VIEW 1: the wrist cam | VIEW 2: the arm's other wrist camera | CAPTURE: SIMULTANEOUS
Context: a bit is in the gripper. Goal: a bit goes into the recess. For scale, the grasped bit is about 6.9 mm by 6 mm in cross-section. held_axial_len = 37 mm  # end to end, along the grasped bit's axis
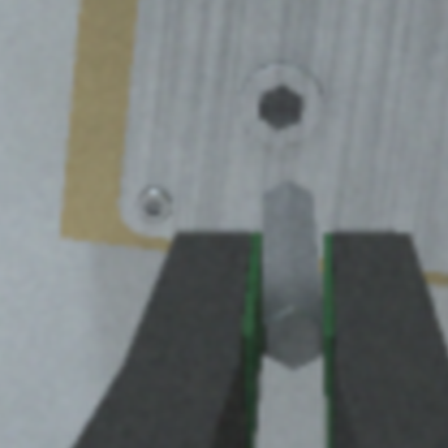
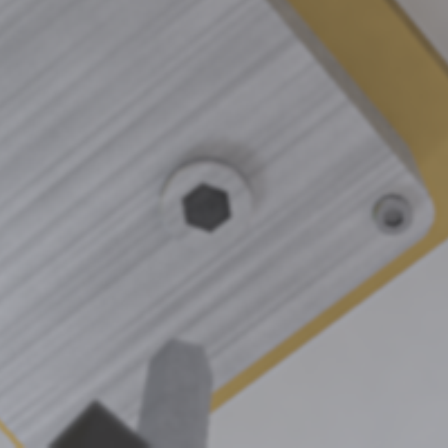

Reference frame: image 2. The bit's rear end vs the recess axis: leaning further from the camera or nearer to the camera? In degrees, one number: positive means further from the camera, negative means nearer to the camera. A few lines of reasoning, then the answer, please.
If it were straight, the bit would be seen about 29° from end-on
It's seen about 30° from end-on
Its rear end leans 30 - 29 = 1° further from the camera, so its tip points nearer to the camera
=> 1
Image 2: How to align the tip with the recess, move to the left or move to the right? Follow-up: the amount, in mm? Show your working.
Tip at [181, 365], recess at [206, 207]
Gap along the axis ≈ 41.1 mm
Pushed straight in, it lands at [189, 209]
Its miss has a component of 16.6 px to the left
Scale that way ≈ 7.33 px/mm
Offset = 16.6 / 7.33 = 2.3 mm
=> Right, 2.3 mm
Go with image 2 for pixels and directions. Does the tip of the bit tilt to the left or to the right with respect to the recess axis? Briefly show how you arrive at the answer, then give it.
Tip at [181, 365]
10 mm back along its center line: [174, 419]
If it were straight, that would be at [178, 418]
The difference has a component of 4.7 px to the left
At about 10.25 px/mm, that's 4.7 / 10.25 = 0.5 mm
Its rear end leans asin(0.5 / 10) = 3° that way, so its tip points to the right
=> Right
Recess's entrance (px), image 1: [280, 107]
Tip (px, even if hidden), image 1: [288, 205]
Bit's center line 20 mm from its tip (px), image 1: [290, 270]
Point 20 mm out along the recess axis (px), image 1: [278, 155]
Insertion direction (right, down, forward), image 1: [0.07, -0.24, 0.97]
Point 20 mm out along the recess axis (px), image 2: [205, 273]
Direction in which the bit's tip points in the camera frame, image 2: [0.09, -0.19, 0.98]
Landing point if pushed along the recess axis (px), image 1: [290, 96]
